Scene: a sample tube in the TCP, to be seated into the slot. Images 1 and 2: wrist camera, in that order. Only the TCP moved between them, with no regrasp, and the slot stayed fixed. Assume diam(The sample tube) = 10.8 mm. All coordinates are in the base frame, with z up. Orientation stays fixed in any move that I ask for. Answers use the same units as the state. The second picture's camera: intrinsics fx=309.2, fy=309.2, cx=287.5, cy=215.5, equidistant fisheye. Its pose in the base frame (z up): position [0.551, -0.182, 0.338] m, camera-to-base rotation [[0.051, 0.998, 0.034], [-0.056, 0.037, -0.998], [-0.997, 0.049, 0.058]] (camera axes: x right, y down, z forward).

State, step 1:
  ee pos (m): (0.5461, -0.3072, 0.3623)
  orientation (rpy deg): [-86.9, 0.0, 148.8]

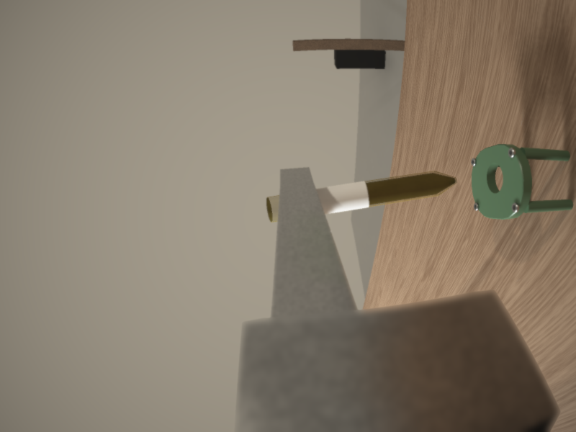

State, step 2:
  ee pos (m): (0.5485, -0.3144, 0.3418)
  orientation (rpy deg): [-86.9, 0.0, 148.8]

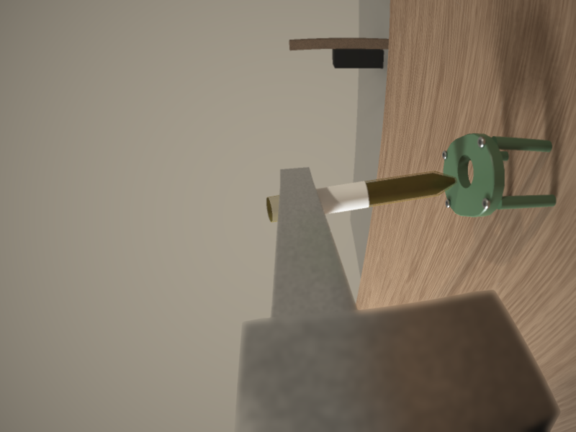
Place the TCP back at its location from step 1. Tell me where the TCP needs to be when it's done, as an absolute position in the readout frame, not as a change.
(0.5461, -0.3072, 0.3623)
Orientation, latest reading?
[-86.9, 0.0, 148.8]
